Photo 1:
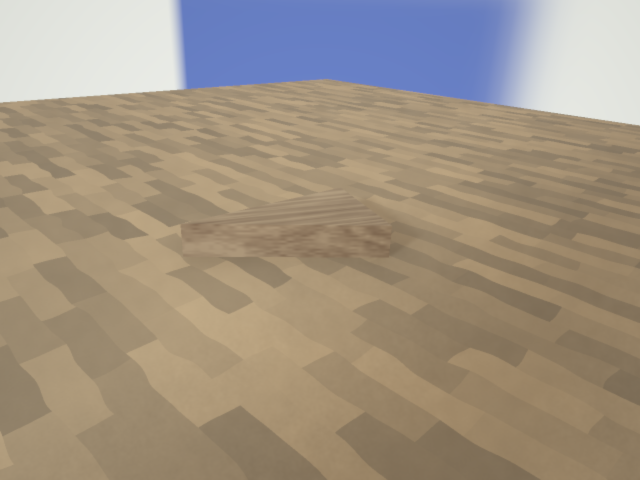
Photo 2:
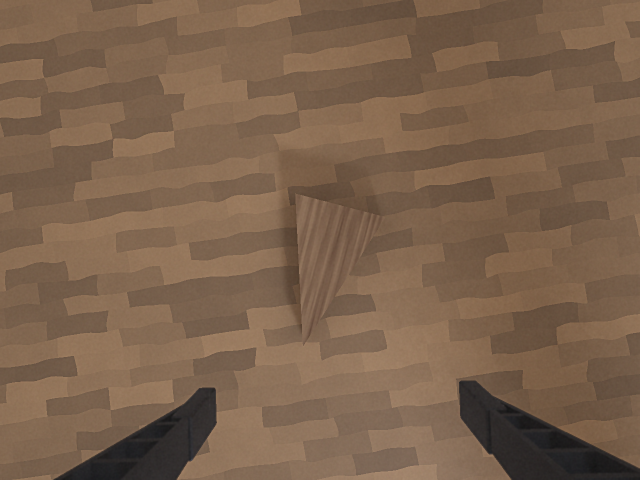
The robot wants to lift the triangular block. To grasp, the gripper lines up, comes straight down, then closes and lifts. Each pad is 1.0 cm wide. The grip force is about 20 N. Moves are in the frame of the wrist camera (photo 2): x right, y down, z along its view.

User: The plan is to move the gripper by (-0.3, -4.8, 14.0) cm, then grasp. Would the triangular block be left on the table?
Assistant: No

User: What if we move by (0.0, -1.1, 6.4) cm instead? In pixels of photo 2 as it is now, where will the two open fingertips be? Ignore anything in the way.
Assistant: (248, 332) and (415, 327)

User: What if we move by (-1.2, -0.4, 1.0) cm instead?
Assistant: (192, 384) and (418, 378)

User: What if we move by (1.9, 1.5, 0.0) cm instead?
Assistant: (273, 450) and (516, 444)

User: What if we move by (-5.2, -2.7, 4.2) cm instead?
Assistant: (123, 308) and (309, 302)

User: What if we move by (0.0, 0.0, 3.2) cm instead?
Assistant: (235, 375) and (432, 369)

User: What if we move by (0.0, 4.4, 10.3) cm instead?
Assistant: (260, 409) and (400, 406)
